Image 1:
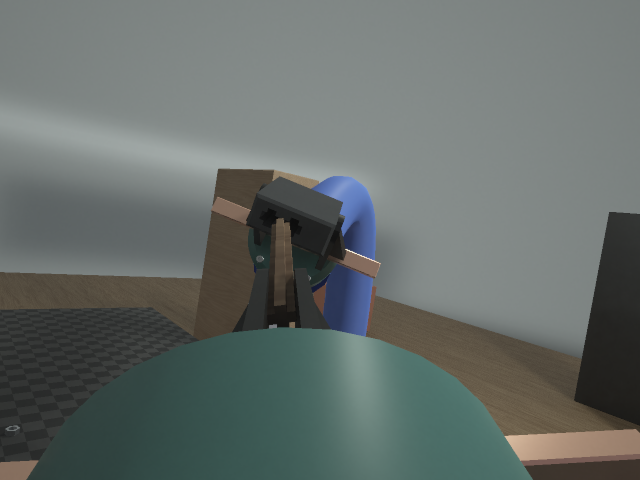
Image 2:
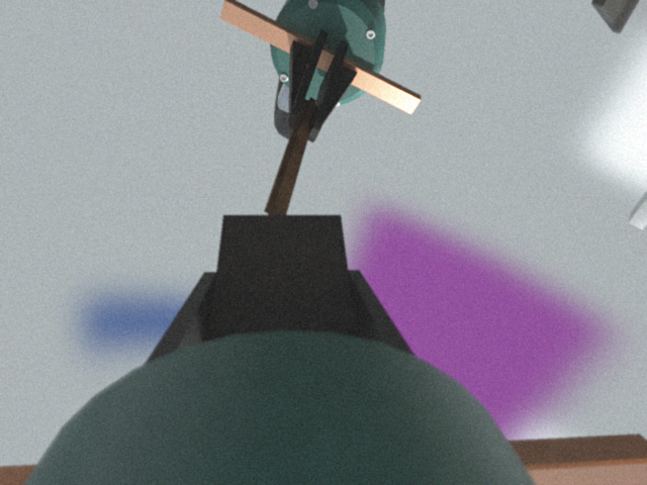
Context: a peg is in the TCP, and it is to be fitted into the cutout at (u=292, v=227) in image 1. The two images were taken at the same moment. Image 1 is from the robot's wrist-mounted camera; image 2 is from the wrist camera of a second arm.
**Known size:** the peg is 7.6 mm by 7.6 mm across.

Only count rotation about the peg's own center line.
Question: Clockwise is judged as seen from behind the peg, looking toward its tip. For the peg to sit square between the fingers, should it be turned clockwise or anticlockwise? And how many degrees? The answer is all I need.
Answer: Clockwise, 7°

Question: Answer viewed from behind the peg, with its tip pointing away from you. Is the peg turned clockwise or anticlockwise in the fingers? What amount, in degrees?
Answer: Anticlockwise, 7°

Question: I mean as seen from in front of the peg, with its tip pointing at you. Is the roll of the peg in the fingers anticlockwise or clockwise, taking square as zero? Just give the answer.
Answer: Clockwise

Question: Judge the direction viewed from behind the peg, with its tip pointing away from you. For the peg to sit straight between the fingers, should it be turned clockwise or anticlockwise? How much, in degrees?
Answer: Clockwise, 7°
